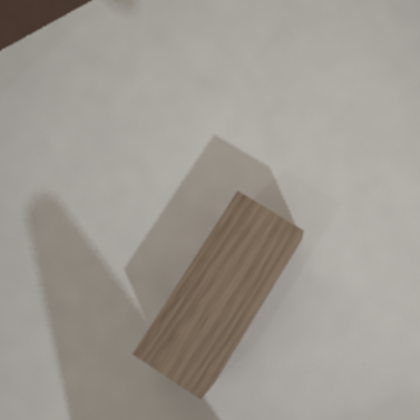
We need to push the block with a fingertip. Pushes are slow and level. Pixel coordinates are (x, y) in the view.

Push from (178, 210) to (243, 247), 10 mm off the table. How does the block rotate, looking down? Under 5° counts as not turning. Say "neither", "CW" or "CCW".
CW
